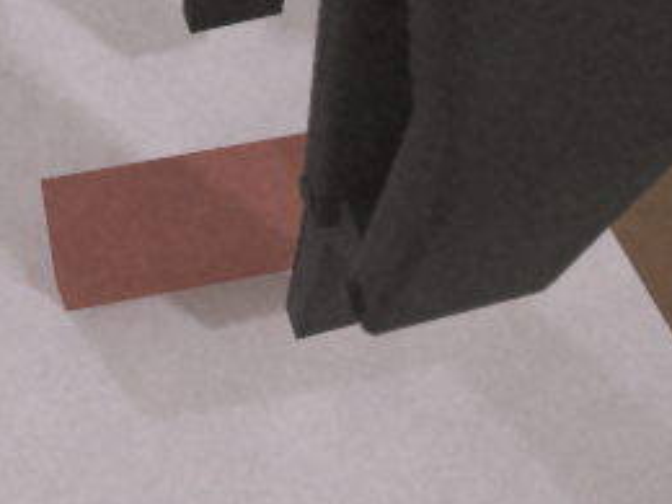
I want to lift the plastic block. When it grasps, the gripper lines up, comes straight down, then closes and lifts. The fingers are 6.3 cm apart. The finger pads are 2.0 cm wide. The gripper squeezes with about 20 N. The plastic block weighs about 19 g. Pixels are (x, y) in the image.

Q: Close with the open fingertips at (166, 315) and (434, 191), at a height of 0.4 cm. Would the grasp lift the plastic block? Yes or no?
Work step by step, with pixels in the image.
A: Way in: a finger hits the plastic block at (142, 256).
Answer: No
